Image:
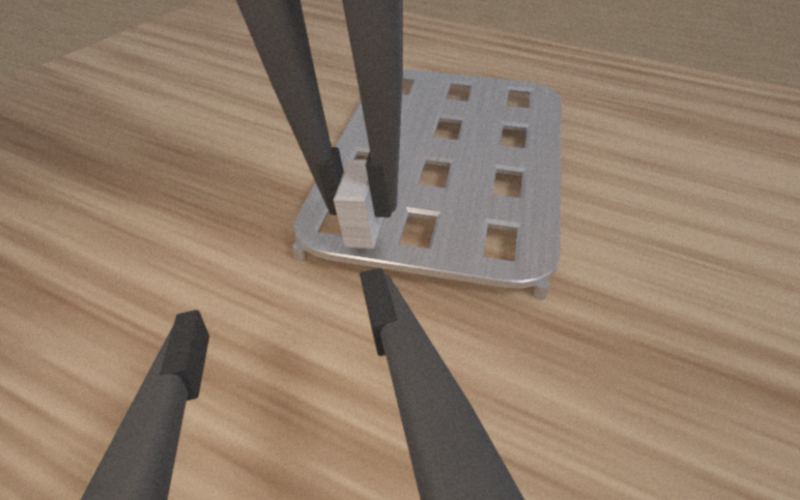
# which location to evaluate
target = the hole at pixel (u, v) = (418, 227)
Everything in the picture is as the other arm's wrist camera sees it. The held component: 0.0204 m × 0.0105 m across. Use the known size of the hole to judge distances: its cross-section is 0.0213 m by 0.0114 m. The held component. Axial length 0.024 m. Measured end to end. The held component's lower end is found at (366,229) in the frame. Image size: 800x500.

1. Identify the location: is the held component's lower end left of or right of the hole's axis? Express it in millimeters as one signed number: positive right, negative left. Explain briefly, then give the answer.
Bottom at (366,229), hole at (418,227)
Gap along the axis ≈ 4.8 mm
Pushed straight in, it lands at (366,239)
Its miss has a component of 51.8 px left
Scale that way ≈ 2.68 px/mm
Offset = 51.8 / 2.68 = 19.3 mm
Answer: -19.3

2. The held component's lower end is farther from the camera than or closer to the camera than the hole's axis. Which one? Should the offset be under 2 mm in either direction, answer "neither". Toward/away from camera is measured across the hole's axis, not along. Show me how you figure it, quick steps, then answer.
Bottom at (366,229), hole at (418,227)
Gap along the axis ≈ 4.8 mm
Pushed straight in, it lands at (366,239)
Its miss has a component of 14.3 px closer to the camera
Scale that way ≈ 1.63 px/mm
Offset = 14.3 / 1.63 = 8.8 mm
Answer: Closer

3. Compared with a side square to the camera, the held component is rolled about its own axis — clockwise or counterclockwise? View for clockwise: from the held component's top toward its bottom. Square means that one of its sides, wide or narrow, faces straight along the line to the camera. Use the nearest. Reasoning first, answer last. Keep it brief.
Across its bottom, its midline runs from (354,228) to (377,229)
Square to the camera, that would run from (354,231) to (377,226)
So it's rolled about 20° clockwise
Answer: Clockwise

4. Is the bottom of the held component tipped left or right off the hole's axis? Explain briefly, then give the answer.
Bottom at (366,229)
20 mm back along its center line: (357,187)
If it were straight, that would be at (366,181)
The difference has a component of 8.0 px left
At about 2.95 px/mm, that's 8.0 / 2.95 = 2.7 mm
Its top leans asin(2.7 / 20) = 8° that way, so its bottom points right
Answer: Right

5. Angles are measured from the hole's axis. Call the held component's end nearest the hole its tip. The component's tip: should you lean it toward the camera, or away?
toward

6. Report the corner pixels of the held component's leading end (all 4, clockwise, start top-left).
(360,211), (382,212), (372,248), (348,246)

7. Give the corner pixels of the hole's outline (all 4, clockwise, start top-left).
(408,209), (437,213), (428,246), (398,242)

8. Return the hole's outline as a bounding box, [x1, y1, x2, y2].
[398, 209, 437, 246]

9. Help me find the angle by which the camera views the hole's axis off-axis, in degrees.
53

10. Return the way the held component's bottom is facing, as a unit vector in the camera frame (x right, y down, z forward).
[0.13, 0.63, 0.77]

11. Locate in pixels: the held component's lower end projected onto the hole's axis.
(419,216)
